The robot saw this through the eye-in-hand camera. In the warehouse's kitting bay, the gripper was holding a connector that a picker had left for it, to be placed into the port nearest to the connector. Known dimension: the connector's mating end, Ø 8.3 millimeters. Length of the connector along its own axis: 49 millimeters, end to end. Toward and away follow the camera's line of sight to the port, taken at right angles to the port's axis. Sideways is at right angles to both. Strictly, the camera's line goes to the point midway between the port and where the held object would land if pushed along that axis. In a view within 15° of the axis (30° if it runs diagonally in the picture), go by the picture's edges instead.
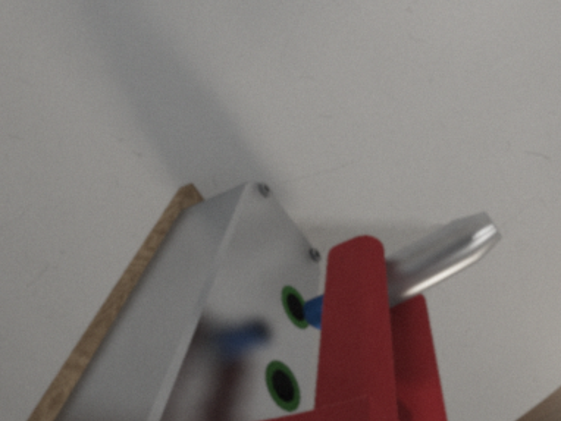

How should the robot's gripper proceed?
Swing the connector's rear end 3.2 degrees toward the bottom of the picture, pivoting on its tip. Shift the connector 4 mm toward the top of the picture and 8 mm to the far side. Then push it straight in.

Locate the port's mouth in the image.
[295, 307]

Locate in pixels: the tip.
[309, 316]

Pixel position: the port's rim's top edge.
[289, 293]

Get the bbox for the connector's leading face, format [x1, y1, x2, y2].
[302, 306, 316, 327]

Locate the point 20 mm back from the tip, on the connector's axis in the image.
[381, 285]

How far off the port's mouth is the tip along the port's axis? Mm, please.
6 mm

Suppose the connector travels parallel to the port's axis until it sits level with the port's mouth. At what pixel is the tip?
[287, 324]

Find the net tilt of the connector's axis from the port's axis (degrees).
3.3
